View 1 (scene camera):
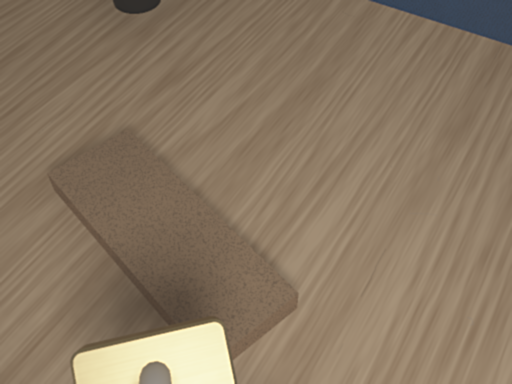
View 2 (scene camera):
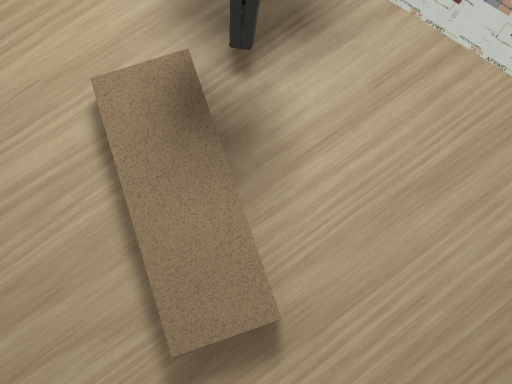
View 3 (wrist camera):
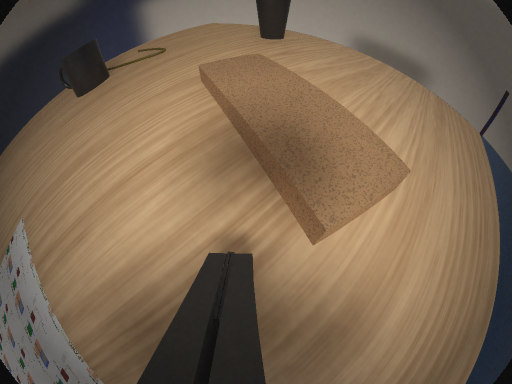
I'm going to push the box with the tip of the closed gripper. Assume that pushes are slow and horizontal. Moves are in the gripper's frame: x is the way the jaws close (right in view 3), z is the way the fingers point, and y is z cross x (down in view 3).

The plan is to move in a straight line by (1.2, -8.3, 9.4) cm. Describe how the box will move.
It slides along with almost no turn.
